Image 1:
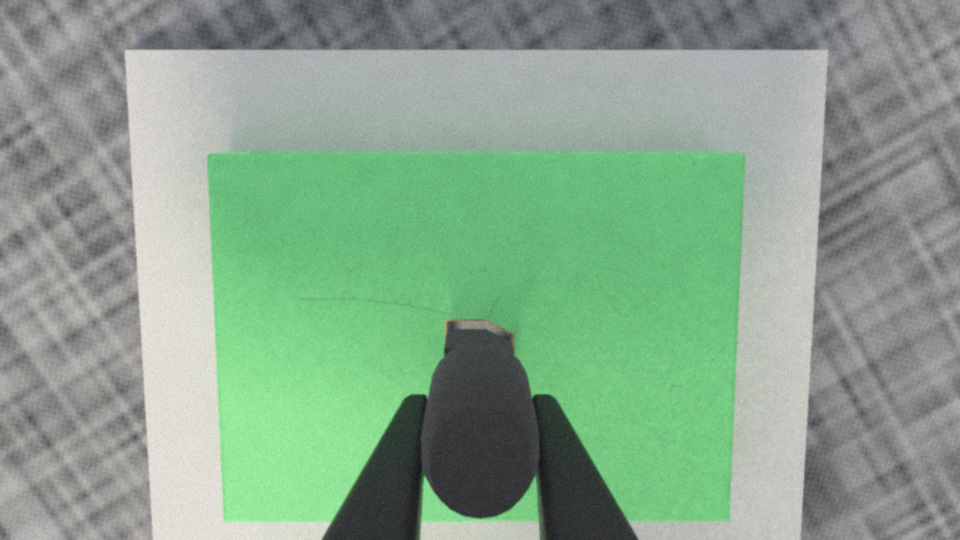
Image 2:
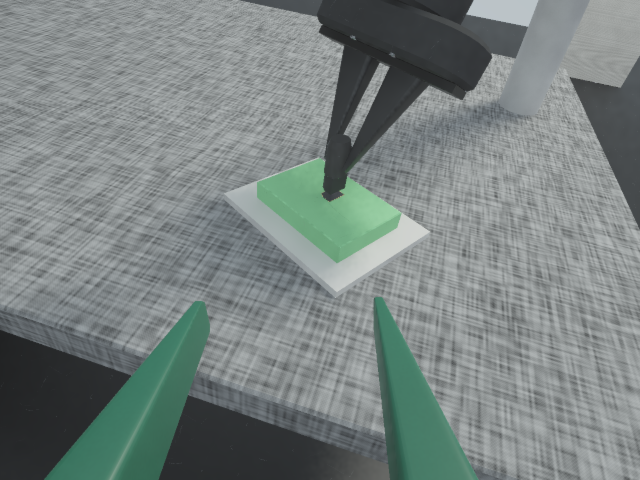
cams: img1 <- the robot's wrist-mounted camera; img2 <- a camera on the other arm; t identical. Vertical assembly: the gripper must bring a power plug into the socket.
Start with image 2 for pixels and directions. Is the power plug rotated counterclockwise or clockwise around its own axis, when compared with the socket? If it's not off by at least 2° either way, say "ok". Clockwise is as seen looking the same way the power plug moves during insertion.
ok
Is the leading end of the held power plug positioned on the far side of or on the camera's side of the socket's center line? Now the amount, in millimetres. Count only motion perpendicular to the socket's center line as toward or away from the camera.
0 mm
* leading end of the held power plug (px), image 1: (479, 373)
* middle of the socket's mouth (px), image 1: (479, 365)
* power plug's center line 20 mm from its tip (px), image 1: (479, 408)
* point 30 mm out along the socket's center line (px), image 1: (479, 417)
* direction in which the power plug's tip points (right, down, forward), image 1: [0.00, -0.15, 0.99]
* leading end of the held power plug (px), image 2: (332, 188)
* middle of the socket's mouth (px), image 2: (331, 194)
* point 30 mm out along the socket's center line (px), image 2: (337, 162)
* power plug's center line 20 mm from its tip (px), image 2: (336, 166)
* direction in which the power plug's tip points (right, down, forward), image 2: [-0.12, 0.74, 0.66]
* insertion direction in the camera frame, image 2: [-0.12, 0.74, 0.66]
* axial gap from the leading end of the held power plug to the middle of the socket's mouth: 6 mm
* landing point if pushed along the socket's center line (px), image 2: (331, 194)
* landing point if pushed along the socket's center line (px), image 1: (479, 364)
